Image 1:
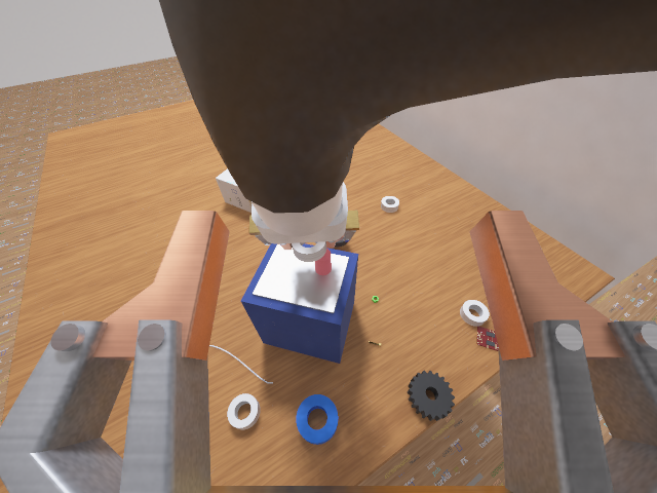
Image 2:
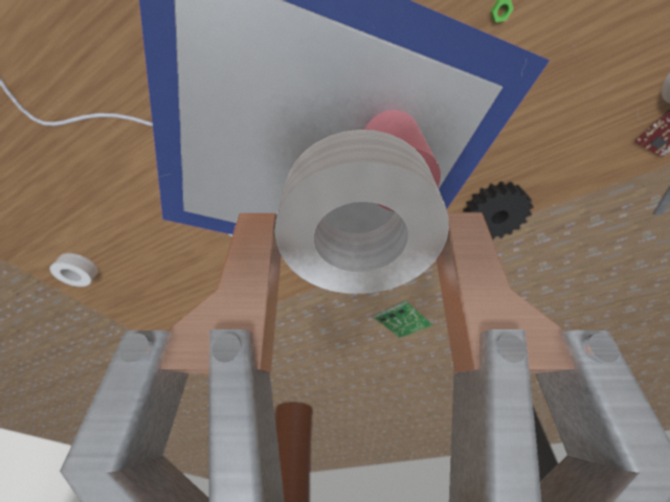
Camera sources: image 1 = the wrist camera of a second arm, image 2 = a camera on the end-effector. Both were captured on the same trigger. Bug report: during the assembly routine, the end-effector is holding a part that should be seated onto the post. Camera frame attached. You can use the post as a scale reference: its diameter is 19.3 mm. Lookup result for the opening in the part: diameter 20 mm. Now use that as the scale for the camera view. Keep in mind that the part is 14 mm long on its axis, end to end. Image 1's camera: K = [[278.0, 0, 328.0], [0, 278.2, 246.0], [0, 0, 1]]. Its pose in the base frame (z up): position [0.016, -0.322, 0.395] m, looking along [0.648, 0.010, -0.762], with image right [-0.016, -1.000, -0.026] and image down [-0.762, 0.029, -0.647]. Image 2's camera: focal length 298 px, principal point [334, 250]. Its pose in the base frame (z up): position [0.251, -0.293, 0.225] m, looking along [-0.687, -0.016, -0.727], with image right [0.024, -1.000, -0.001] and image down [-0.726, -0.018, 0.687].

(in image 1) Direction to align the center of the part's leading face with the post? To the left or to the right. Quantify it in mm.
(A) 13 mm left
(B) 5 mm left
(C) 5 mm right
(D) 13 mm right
D

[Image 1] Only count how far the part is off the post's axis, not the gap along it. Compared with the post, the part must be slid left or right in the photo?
Right

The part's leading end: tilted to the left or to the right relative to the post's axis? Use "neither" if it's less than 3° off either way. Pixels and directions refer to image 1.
neither
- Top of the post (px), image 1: [322, 254]
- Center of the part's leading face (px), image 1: [309, 248]
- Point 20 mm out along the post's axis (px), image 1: [321, 242]
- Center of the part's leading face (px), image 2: [357, 202]
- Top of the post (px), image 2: [404, 182]
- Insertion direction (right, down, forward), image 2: [0.00, -0.69, 0.73]
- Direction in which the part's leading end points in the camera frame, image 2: [0.01, -0.69, 0.72]
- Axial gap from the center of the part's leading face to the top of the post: 10 mm
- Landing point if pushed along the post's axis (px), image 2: [355, 182]
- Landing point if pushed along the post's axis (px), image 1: [310, 254]
